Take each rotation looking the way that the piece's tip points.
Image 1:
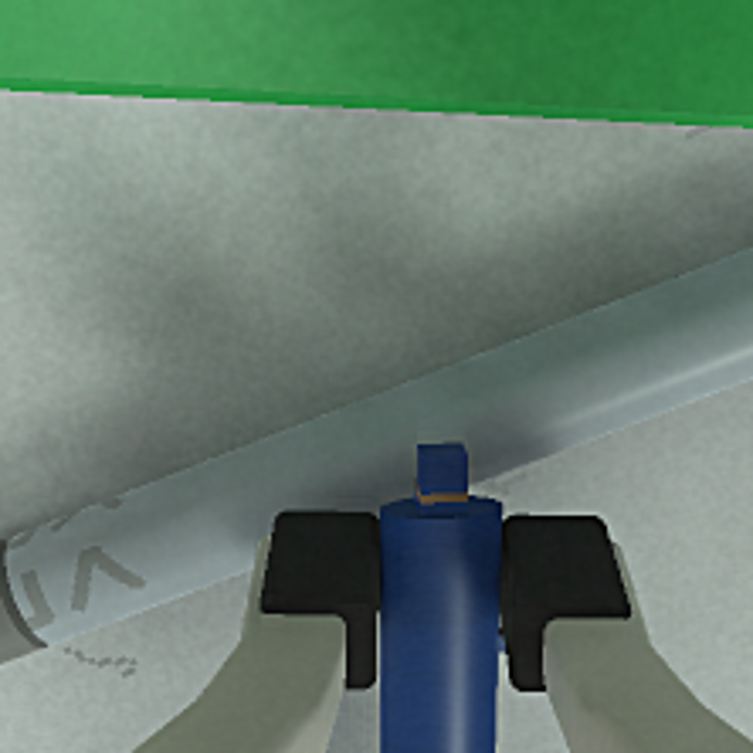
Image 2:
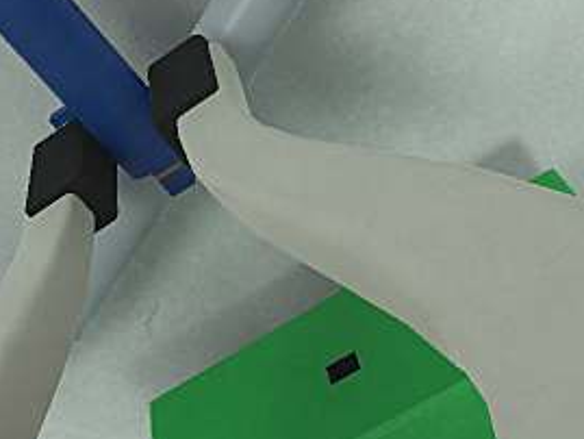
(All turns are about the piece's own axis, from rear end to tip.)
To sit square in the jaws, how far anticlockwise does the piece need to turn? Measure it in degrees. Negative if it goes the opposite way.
7
